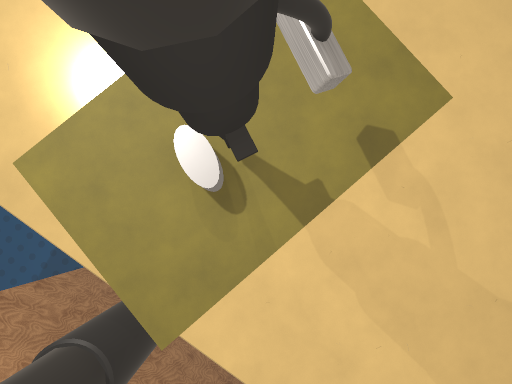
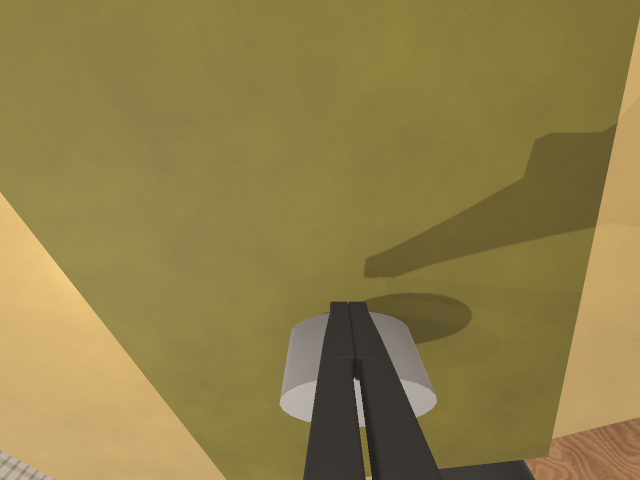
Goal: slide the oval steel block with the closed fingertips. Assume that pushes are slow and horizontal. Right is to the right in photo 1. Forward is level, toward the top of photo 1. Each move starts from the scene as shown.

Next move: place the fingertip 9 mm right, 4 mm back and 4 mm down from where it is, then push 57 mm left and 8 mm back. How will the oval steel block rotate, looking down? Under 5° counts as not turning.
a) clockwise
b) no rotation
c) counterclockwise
c

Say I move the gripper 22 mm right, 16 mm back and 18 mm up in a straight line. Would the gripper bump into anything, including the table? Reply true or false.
false

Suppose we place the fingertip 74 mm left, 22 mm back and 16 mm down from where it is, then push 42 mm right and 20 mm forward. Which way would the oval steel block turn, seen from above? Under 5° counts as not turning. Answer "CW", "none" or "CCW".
CW

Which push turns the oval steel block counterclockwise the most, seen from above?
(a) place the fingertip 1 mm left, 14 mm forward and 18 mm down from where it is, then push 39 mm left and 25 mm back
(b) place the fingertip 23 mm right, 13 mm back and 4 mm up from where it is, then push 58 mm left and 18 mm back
(a)

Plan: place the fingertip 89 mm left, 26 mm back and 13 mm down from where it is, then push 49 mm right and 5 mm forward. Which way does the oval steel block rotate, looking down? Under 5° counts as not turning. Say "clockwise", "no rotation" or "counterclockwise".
no rotation

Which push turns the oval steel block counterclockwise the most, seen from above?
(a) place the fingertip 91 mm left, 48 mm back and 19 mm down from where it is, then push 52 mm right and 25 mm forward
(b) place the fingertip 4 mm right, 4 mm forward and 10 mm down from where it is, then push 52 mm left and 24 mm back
(b)
